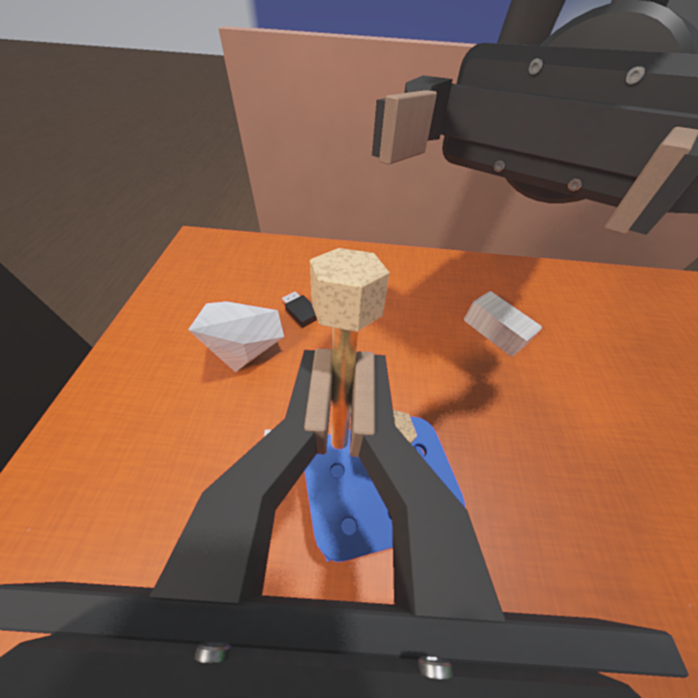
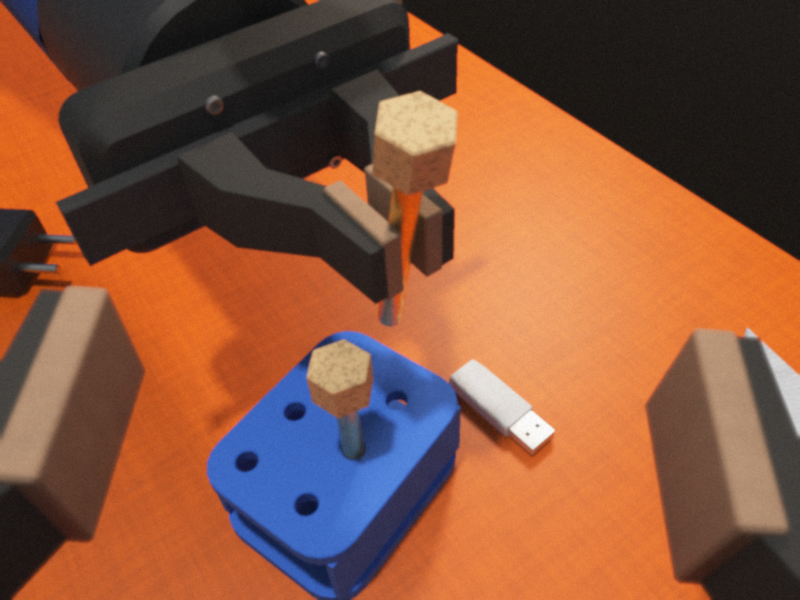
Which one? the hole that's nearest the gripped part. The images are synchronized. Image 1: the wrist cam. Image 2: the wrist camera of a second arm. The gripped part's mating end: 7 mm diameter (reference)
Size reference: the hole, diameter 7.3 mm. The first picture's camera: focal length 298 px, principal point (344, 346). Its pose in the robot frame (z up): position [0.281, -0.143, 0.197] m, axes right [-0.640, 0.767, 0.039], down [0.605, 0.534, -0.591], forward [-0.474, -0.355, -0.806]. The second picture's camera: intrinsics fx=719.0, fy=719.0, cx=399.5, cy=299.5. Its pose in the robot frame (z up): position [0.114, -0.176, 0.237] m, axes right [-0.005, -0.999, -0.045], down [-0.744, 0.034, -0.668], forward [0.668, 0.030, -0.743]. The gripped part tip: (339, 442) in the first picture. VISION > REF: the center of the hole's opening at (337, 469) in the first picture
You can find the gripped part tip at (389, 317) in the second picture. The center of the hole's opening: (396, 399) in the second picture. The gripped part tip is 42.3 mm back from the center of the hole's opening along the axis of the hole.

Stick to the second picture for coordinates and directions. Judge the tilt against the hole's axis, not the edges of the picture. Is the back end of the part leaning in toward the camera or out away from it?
toward

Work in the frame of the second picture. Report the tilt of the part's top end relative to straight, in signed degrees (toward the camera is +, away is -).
+10°

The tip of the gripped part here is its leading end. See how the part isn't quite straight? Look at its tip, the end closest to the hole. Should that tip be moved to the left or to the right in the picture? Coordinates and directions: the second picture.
Right

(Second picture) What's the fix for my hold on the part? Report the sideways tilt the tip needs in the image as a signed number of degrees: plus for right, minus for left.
7°

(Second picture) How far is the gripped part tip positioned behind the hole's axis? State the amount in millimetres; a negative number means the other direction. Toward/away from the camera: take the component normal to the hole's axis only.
-0.1
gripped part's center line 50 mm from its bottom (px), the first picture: (344, 349)
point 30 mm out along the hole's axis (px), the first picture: (338, 451)
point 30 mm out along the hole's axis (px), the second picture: (391, 343)
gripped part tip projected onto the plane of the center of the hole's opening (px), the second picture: (396, 400)
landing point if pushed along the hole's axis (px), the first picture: (337, 469)

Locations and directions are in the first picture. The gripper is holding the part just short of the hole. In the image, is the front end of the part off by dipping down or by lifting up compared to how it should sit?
down

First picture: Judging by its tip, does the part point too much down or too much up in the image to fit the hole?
down

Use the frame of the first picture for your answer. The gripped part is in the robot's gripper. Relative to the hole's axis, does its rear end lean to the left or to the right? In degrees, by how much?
0 deg
